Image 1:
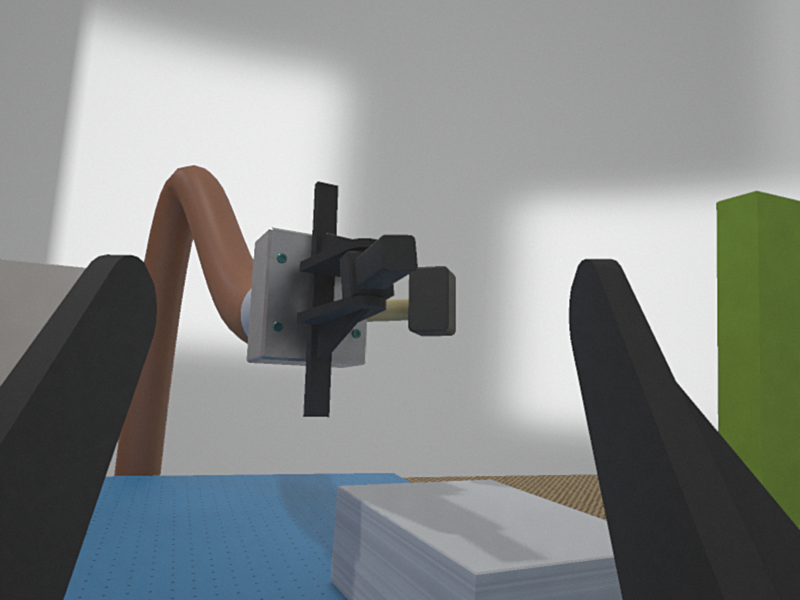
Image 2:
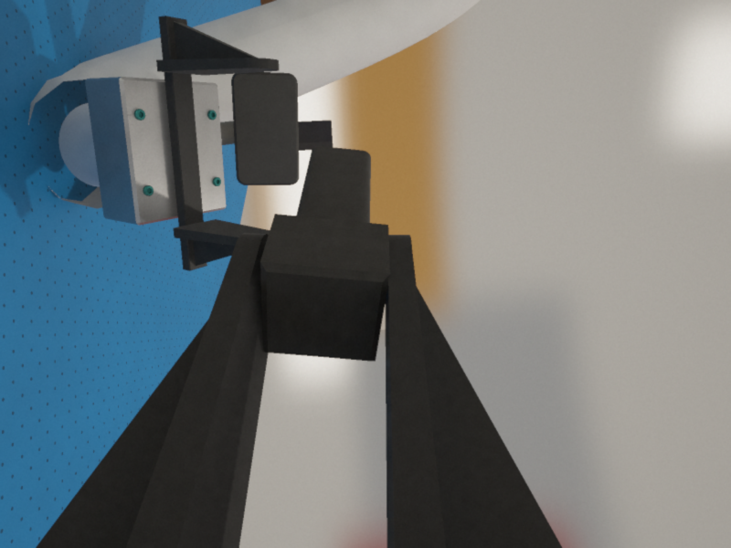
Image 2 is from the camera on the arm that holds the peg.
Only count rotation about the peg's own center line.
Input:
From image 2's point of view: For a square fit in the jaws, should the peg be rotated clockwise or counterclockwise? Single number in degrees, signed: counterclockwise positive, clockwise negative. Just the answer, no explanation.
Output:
+6

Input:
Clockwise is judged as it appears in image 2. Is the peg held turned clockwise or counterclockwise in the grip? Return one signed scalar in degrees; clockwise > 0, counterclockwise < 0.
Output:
+6
